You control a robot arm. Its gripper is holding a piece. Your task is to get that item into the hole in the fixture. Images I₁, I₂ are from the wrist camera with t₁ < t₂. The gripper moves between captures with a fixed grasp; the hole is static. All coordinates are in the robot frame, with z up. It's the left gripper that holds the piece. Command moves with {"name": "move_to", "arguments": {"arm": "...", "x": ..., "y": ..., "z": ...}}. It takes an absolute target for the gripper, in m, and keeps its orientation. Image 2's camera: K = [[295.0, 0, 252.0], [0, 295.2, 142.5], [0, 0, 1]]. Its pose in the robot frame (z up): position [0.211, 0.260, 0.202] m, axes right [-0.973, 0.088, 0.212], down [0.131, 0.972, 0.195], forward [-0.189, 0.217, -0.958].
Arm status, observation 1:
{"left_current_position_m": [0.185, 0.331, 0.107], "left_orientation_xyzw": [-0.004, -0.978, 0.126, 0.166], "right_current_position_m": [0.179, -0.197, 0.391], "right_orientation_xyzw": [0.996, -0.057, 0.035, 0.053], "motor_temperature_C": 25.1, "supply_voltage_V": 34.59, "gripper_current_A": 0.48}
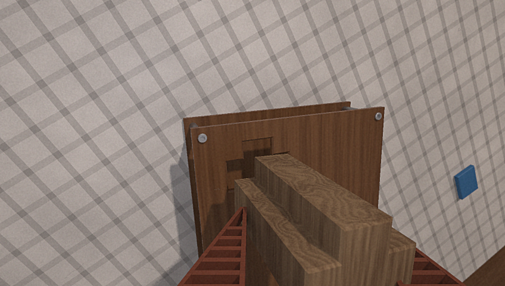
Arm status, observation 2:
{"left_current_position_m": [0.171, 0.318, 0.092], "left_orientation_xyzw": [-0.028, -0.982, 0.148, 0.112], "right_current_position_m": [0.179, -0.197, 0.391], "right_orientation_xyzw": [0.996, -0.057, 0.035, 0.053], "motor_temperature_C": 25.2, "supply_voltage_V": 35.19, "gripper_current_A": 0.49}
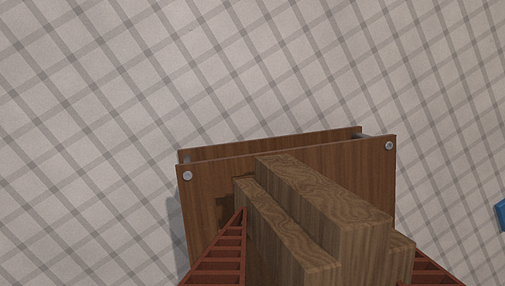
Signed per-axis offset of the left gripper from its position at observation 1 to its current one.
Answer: [-0.014, -0.013, -0.015]
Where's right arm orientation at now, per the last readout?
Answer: [0.996, -0.057, 0.035, 0.053]
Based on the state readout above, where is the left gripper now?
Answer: [0.171, 0.318, 0.092]
